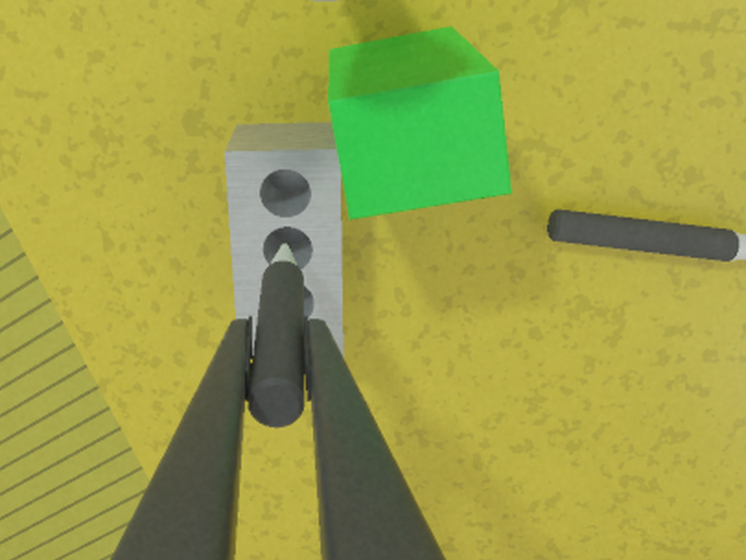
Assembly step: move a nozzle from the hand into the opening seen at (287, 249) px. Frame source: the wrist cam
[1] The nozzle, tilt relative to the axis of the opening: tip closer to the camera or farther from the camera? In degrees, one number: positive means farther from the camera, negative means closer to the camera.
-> 3
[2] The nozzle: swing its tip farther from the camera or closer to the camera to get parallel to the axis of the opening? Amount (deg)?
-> 3° closer
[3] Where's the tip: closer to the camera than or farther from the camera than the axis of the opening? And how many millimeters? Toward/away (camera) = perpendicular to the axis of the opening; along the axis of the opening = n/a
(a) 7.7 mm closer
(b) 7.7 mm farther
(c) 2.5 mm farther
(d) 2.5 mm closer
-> a
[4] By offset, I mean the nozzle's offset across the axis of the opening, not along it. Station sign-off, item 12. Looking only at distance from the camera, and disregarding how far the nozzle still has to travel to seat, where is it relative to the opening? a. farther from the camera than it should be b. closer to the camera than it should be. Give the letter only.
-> b
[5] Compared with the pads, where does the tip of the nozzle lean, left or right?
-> right
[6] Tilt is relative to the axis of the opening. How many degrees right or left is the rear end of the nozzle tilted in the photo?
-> 2° right.
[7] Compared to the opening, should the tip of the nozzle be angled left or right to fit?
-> Right.
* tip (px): (284, 246)
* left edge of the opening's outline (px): (263, 246)
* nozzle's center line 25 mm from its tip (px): (282, 281)
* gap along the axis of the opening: 15.3 mm
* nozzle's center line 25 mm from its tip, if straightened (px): (279, 285)
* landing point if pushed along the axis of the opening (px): (287, 226)
